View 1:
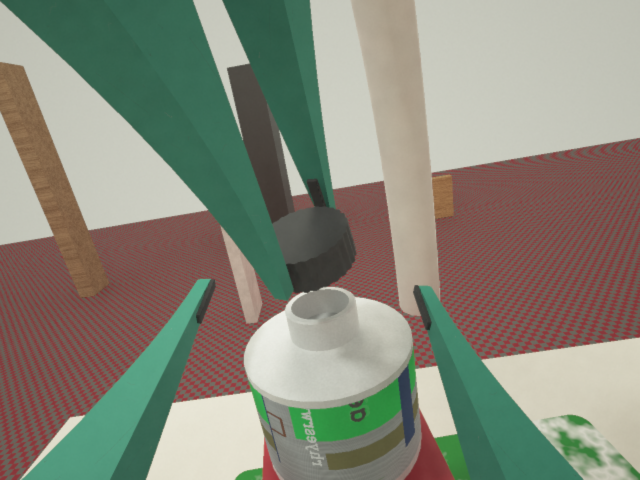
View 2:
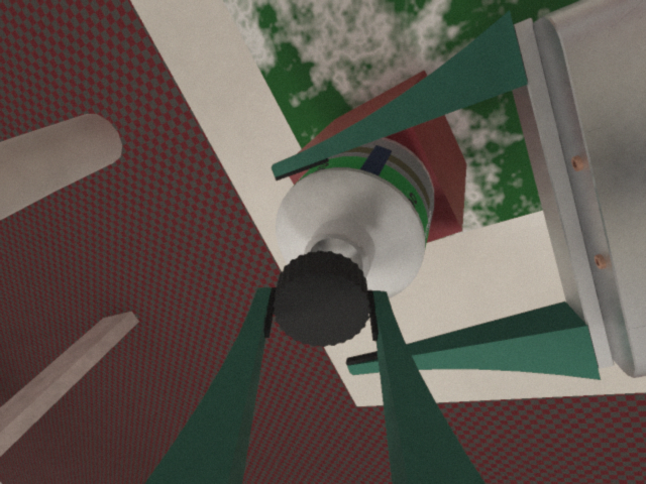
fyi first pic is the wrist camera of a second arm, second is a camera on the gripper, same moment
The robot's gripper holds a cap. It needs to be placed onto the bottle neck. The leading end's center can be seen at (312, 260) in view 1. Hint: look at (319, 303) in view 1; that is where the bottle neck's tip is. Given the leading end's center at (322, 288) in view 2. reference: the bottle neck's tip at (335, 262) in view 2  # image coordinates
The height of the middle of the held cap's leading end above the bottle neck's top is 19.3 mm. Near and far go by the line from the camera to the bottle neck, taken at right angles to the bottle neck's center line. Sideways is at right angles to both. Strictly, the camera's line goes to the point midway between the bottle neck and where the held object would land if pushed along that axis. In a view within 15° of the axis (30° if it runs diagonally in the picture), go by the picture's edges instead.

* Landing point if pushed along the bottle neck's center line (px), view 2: (335, 262)
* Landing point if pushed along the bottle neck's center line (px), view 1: (320, 303)

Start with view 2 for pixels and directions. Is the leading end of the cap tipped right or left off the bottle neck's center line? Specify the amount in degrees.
16° left

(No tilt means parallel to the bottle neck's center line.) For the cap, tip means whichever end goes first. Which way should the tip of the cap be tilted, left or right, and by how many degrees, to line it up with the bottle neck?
Right, 16 degrees
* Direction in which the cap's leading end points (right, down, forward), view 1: [0.29, 0.78, 0.56]
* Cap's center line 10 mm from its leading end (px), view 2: (321, 304)
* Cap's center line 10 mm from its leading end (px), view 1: (304, 241)
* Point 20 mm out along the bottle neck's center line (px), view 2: (321, 289)
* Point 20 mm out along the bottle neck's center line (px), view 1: (311, 259)

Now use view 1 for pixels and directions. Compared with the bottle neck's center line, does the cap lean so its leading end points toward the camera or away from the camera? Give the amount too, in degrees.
15° away

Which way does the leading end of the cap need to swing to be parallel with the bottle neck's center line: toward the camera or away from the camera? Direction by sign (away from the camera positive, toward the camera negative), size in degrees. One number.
-15
